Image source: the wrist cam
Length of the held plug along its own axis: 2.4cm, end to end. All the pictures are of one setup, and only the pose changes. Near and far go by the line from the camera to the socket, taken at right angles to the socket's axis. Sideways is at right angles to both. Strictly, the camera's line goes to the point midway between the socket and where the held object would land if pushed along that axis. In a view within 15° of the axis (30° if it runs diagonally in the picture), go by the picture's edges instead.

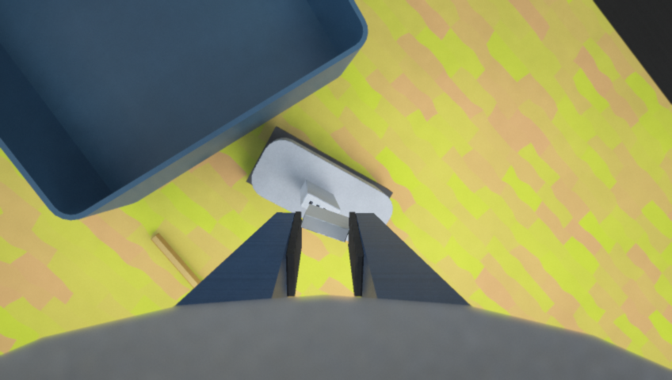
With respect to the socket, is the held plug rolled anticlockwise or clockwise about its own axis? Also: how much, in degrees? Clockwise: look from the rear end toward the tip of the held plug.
11° anticlockwise
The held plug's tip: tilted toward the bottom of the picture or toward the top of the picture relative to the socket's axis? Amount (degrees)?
2° down
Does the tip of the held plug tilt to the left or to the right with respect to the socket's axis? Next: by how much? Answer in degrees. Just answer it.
8° right
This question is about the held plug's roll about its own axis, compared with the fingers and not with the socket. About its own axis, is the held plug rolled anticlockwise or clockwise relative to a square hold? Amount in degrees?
18° clockwise
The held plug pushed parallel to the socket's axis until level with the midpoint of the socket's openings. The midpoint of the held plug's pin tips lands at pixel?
(323, 197)

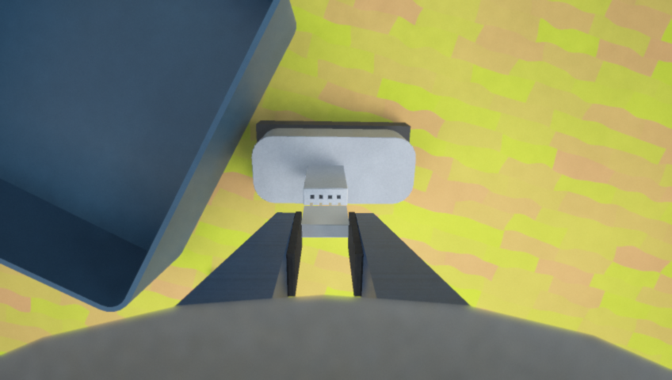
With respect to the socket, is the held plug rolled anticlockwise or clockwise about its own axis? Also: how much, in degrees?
0°
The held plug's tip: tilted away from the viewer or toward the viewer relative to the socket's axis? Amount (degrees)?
0°
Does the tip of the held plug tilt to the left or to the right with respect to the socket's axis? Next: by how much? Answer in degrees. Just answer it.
0°
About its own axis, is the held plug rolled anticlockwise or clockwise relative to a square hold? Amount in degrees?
0°
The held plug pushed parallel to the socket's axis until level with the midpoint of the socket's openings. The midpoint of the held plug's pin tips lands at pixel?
(325, 197)

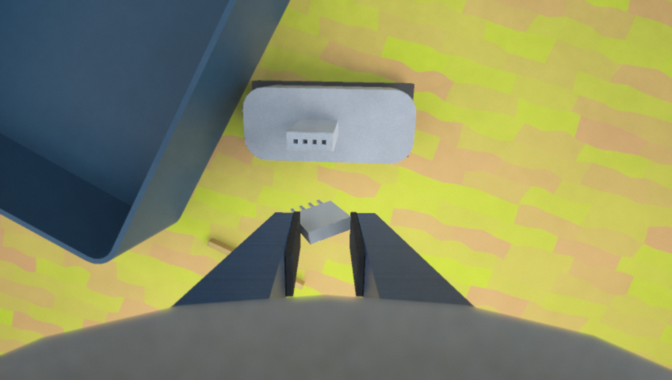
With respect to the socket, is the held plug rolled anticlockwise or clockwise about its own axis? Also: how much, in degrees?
11° anticlockwise
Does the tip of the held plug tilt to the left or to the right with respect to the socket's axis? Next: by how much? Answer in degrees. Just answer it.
25° left
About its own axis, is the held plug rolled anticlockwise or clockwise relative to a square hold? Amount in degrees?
11° anticlockwise
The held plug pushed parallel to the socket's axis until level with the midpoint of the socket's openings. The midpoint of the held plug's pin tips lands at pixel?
(307, 199)

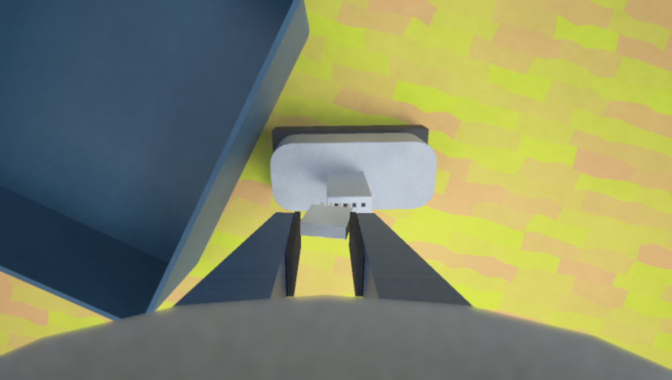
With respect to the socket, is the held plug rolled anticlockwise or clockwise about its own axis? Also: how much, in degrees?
2° clockwise
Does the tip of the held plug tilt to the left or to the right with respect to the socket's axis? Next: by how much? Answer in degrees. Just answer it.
11° right
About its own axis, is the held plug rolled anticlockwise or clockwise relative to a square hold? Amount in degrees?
0°
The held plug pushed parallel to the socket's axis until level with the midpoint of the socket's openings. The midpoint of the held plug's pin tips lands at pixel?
(335, 200)

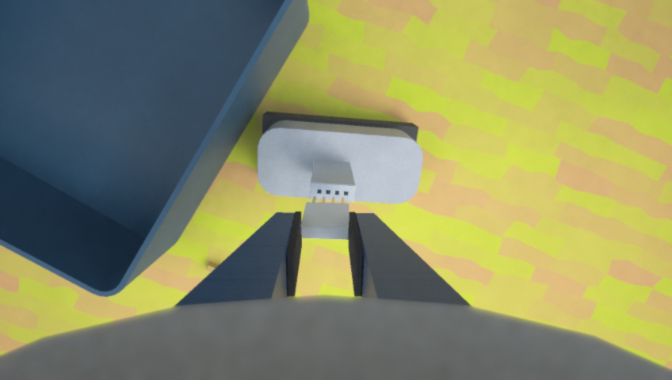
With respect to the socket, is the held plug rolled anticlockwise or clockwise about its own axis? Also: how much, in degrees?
4° anticlockwise
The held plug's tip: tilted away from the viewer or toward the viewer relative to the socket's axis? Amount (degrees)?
7° toward
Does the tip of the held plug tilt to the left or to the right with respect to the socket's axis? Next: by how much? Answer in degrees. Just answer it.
4° right
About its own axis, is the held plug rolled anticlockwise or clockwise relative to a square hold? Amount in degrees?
0°
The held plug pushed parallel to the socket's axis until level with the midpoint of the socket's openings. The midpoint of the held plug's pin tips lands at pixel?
(328, 192)
